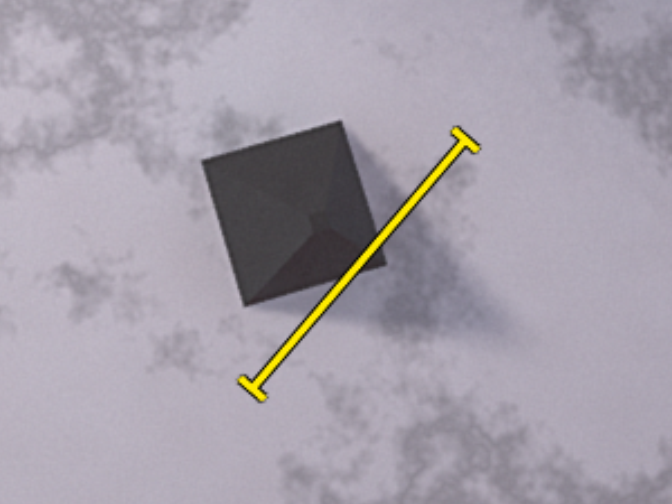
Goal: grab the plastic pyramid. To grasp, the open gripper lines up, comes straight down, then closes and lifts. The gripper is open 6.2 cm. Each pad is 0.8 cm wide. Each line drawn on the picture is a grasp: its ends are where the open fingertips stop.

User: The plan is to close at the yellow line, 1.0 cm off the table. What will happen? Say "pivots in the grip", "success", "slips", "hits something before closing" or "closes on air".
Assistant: slips
